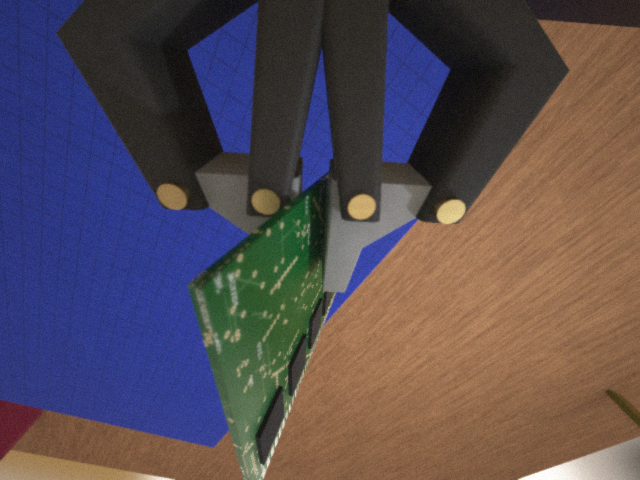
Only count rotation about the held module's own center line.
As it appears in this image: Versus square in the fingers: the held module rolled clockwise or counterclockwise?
clockwise

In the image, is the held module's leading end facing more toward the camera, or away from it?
away

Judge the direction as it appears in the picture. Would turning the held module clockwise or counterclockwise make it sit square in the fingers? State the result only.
counterclockwise

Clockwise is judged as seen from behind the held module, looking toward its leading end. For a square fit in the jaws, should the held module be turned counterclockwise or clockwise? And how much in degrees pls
counterclockwise, 18.3°

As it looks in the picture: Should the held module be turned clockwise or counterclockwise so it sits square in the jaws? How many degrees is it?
counterclockwise, 18.3°
